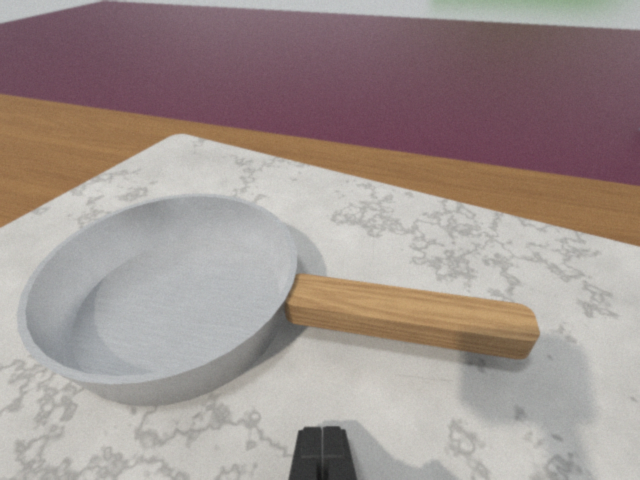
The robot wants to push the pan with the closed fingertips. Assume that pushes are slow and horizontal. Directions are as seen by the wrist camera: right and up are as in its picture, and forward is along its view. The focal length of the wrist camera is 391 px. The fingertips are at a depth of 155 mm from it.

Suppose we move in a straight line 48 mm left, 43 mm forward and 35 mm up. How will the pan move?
It slides along with almost no turn.
